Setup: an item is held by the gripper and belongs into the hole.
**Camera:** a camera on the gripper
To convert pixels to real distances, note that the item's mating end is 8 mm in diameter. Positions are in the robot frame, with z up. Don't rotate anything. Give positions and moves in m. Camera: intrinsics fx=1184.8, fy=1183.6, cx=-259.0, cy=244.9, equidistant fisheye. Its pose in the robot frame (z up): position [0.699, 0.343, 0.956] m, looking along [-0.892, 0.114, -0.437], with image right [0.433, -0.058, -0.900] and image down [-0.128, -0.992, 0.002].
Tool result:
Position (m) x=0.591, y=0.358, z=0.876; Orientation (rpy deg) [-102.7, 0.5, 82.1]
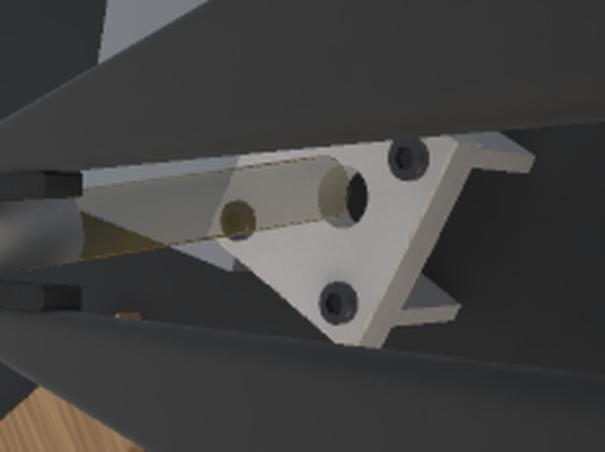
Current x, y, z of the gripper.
x=0.591, y=0.358, z=0.876
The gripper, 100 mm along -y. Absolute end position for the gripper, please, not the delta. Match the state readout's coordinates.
x=0.591, y=0.258, z=0.876
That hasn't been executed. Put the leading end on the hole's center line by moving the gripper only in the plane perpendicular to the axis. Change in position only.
x=-0.012, y=0.001, z=0.000
